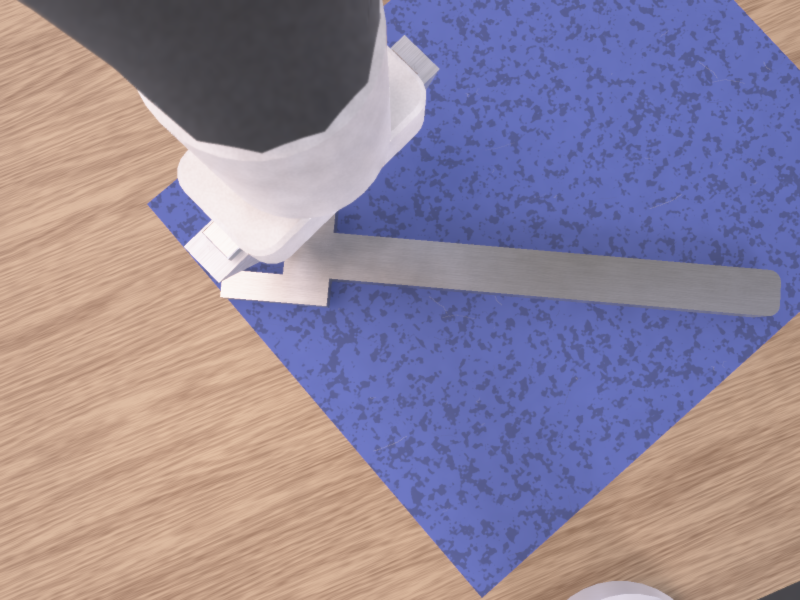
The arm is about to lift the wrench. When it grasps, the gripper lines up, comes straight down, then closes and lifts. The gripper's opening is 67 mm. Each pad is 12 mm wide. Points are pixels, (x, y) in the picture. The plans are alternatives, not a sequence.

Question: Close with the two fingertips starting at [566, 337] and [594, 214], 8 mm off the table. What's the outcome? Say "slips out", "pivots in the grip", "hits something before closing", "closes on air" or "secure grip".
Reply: pivots in the grip

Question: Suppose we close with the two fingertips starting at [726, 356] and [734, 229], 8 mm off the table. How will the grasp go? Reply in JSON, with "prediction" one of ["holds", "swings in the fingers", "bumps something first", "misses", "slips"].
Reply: {"prediction": "swings in the fingers"}
